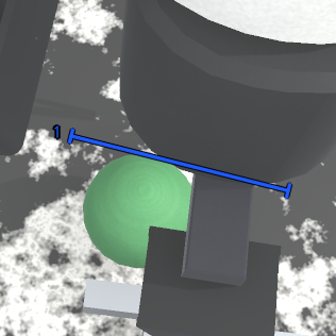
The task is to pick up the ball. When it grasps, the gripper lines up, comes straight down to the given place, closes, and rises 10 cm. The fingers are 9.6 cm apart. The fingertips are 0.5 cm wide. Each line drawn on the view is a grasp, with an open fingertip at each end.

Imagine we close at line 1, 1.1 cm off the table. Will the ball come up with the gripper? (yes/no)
no
